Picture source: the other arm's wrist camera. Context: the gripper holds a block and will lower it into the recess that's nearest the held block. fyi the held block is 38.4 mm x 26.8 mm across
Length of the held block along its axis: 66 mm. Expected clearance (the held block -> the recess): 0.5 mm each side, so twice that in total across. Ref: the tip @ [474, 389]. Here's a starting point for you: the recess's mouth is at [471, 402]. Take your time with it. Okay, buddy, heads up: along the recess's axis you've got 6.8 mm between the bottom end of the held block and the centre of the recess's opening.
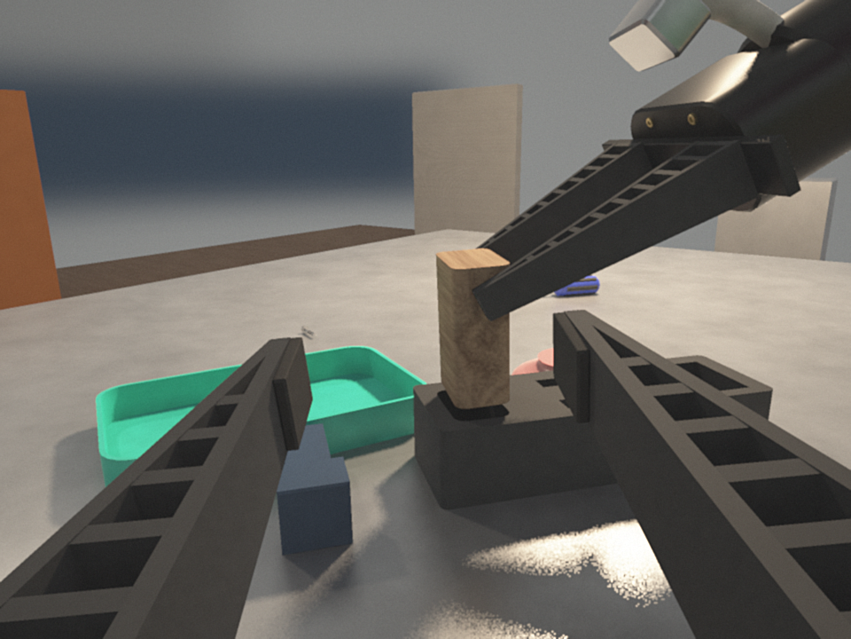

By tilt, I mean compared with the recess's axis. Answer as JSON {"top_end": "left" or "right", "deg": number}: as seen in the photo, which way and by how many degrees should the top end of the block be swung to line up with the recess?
{"top_end": "right", "deg": 2}

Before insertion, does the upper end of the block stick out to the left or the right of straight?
left

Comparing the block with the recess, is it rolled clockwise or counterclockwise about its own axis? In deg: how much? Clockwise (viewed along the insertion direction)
3 degrees clockwise

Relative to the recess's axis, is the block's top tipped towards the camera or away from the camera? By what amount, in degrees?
3 degrees towards

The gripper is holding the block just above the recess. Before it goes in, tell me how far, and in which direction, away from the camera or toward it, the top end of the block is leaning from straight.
3 degrees, toward the camera

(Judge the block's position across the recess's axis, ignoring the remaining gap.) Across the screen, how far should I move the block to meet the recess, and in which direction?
1.1 mm to the left

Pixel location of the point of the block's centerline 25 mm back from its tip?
[472, 342]

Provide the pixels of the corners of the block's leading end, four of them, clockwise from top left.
[438, 378], [488, 371], [512, 402], [457, 410]

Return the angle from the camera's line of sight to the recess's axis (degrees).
67

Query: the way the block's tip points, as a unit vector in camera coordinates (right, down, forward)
[0.04, 0.95, 0.31]

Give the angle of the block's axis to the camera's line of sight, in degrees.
65

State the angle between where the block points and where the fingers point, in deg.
63

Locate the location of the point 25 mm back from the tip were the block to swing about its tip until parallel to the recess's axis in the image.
[474, 341]

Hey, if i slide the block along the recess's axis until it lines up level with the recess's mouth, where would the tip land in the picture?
[473, 402]

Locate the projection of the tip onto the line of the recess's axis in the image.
[471, 390]
